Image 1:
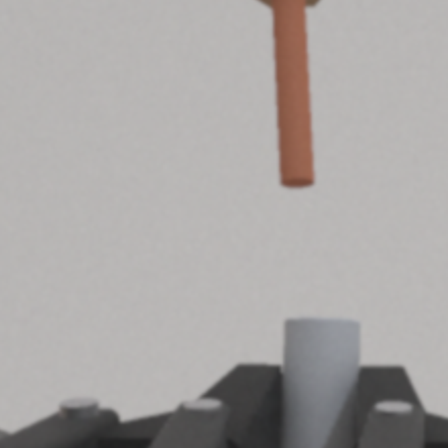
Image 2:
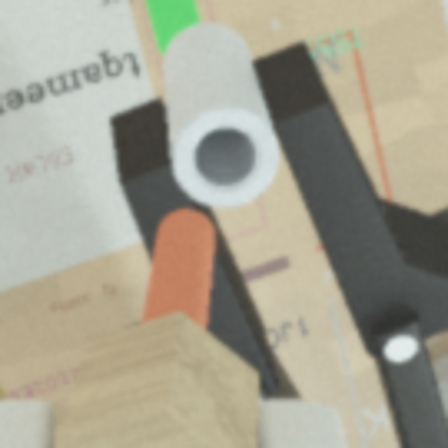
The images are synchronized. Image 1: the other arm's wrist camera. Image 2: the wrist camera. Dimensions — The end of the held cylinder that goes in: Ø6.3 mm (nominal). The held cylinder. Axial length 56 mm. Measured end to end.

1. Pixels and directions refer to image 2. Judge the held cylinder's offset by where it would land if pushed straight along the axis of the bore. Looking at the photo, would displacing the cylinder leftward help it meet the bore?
No
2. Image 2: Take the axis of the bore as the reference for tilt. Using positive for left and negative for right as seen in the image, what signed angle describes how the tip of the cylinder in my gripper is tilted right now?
-5°
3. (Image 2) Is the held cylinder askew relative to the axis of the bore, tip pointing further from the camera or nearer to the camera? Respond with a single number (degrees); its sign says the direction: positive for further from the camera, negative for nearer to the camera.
+1
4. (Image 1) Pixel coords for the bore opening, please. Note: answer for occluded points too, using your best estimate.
(322, 320)
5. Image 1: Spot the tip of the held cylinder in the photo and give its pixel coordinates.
(297, 183)
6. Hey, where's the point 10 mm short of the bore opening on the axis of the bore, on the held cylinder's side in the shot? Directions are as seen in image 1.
(324, 264)
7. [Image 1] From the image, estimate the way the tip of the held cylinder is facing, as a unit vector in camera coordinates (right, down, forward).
[0.06, 0.99, -0.14]
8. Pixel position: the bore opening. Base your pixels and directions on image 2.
(225, 158)
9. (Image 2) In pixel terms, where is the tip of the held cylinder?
(186, 236)
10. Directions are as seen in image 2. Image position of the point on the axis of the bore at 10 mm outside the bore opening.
(230, 186)
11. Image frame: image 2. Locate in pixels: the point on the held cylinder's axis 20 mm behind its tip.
(175, 311)
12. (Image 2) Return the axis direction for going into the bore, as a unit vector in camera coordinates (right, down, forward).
[0.00, -0.34, 0.94]
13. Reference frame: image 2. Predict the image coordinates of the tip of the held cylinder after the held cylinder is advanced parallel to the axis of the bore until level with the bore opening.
(178, 160)
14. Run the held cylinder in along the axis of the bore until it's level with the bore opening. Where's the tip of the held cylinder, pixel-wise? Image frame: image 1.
(292, 320)
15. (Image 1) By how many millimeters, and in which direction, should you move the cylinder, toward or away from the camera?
2.5 mm toward the camera
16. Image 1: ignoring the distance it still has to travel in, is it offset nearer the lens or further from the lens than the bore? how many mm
further from the lens, 2.5 mm
